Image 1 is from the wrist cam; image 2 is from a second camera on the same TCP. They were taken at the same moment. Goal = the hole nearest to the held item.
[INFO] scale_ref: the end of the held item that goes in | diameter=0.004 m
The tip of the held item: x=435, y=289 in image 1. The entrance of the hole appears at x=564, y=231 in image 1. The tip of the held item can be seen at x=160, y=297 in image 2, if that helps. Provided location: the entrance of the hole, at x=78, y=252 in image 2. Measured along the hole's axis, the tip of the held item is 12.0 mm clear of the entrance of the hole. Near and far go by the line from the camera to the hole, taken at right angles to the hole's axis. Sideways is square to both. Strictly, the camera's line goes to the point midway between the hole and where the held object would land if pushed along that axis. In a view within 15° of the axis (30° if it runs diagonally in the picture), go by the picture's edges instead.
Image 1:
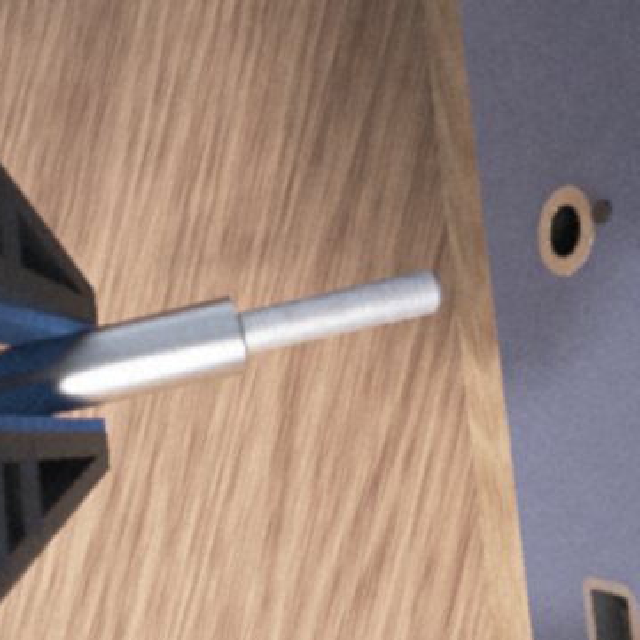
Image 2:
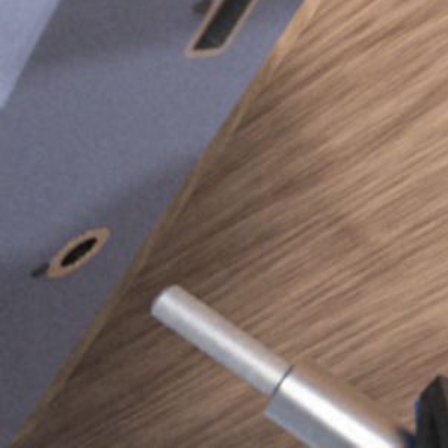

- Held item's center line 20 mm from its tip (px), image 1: x=214, y=339
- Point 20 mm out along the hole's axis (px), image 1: x=339, y=253
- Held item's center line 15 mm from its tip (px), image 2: x=264, y=369
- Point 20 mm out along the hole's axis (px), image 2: x=192, y=366
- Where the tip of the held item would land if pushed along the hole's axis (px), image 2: x=92, y=228
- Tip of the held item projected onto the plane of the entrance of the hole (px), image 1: x=572, y=276
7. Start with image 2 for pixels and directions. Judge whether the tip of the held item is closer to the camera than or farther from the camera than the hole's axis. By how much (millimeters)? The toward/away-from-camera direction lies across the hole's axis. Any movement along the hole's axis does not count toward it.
3.3 mm closer
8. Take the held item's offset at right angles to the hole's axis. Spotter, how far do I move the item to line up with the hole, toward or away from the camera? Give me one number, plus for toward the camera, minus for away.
-3.3 mm
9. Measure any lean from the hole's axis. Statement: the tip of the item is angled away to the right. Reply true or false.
false
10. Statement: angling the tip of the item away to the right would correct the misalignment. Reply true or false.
true
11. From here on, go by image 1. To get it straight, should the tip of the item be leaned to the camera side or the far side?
Lean it 3° to the far side.
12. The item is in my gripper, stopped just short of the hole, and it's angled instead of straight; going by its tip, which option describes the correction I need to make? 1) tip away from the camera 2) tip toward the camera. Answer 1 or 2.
1
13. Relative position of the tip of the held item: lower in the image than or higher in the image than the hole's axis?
Lower
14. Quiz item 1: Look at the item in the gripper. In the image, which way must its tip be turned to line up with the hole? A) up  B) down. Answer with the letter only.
B
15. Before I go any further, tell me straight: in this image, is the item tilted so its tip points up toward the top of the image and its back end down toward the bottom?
Yes
